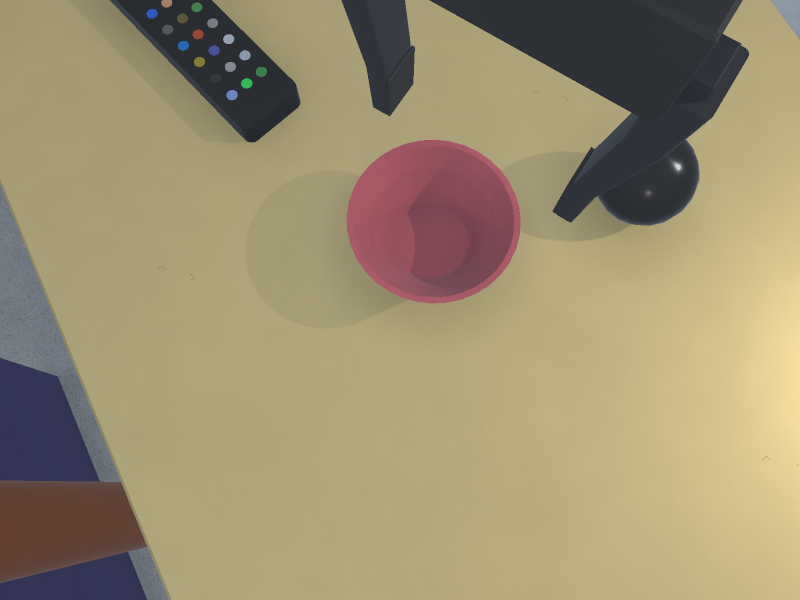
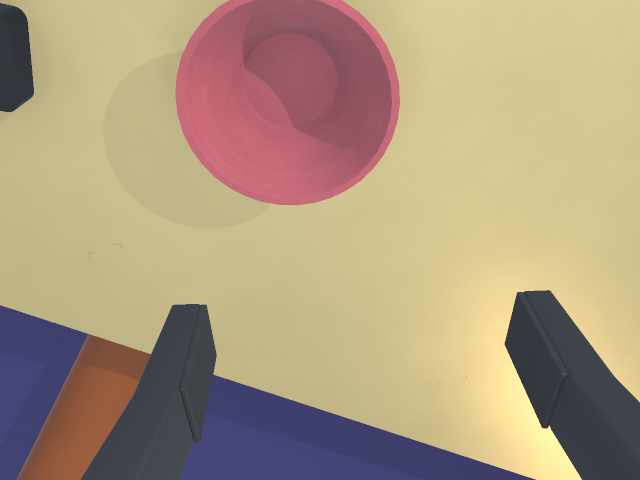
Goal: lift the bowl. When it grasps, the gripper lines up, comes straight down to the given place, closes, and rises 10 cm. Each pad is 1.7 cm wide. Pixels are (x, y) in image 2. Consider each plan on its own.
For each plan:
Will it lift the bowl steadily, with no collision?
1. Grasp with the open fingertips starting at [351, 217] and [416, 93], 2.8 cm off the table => No.
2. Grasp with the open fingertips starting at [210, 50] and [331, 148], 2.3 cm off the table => No.
